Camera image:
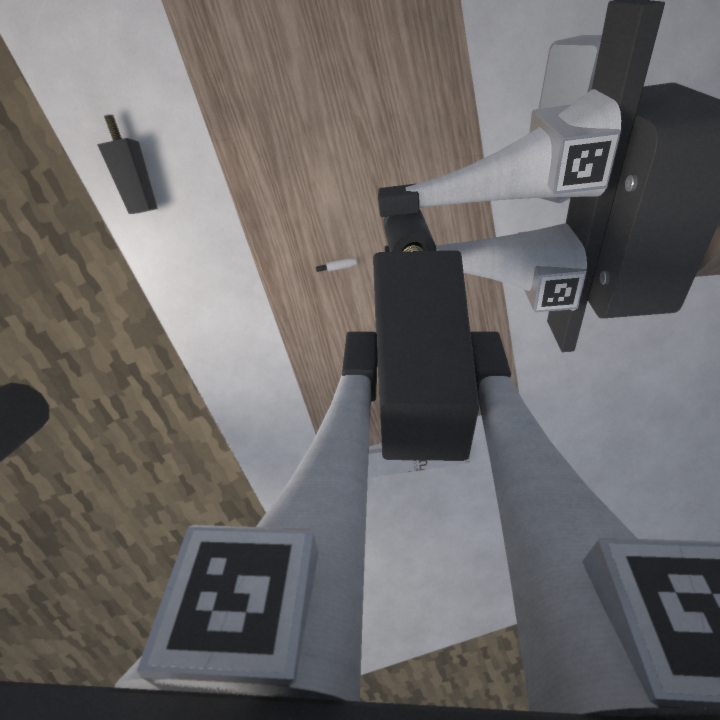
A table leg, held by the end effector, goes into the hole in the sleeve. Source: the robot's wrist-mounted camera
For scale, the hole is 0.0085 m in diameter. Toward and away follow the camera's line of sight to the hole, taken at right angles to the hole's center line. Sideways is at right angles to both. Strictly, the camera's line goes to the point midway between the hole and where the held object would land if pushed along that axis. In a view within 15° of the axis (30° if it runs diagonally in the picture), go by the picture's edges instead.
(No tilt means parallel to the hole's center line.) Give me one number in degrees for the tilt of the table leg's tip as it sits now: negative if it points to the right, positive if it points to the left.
-6.7°
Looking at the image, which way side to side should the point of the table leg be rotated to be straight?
Left
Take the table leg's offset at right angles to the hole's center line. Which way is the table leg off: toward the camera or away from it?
Toward the camera, 2.9 mm.
